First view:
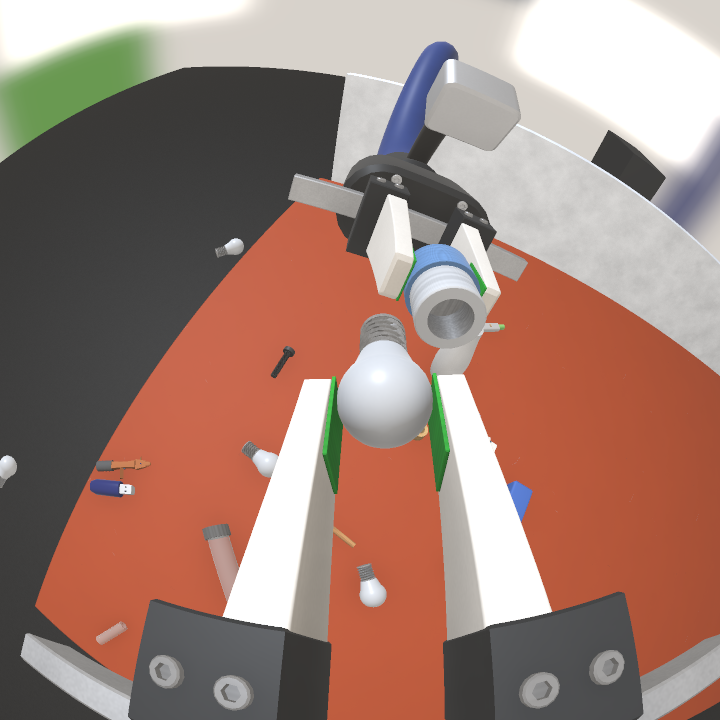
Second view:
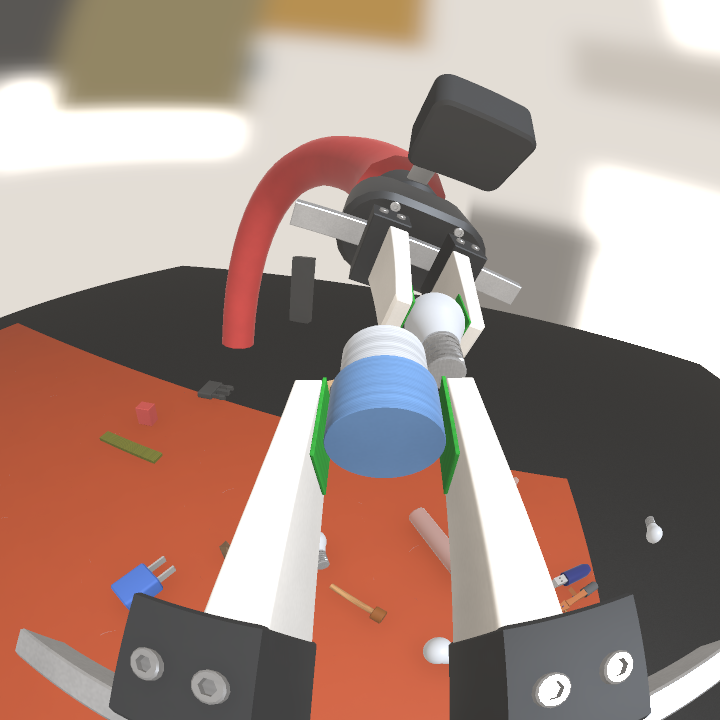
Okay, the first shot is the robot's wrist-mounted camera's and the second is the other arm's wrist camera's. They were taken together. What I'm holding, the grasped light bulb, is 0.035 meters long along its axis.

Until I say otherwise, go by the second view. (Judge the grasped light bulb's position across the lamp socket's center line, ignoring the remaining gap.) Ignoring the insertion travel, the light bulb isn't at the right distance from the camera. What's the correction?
Bring it closer to the camera.

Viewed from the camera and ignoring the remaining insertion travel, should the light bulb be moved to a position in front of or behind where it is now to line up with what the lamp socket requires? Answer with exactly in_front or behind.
in_front

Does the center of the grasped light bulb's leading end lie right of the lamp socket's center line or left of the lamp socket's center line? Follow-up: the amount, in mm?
15.6 mm right

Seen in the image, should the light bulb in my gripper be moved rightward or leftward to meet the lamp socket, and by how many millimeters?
Leftward, 15.6 mm
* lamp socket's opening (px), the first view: (451, 319)
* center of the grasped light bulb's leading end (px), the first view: (382, 331)
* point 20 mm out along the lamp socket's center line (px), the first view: (466, 369)
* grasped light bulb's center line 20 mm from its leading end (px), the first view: (384, 384)
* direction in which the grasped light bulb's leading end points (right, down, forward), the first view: [0.03, -0.65, 0.76]
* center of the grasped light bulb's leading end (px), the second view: (446, 374)
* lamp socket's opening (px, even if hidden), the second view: (383, 358)
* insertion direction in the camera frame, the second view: [-0.04, 0.64, -0.77]
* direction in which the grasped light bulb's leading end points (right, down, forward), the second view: [-0.04, 0.64, -0.77]
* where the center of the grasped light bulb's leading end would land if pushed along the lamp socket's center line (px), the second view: (447, 381)
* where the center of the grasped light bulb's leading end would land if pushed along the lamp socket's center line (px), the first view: (382, 325)
